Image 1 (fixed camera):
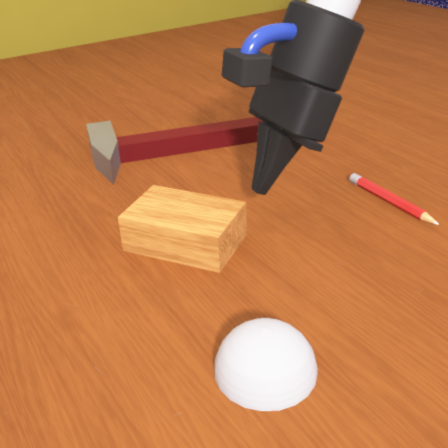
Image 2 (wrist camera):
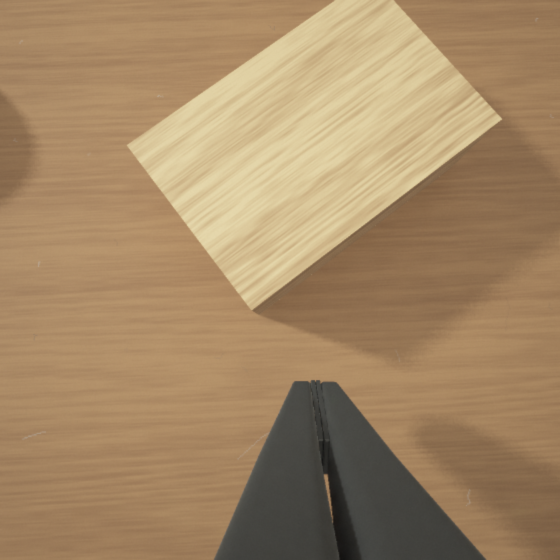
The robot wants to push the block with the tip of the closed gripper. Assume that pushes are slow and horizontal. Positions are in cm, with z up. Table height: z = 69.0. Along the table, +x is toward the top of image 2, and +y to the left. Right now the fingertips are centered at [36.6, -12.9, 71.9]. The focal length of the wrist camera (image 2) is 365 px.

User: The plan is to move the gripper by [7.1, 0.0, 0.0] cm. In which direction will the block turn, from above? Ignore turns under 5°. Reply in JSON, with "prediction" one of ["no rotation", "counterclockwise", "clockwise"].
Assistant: {"prediction": "clockwise"}
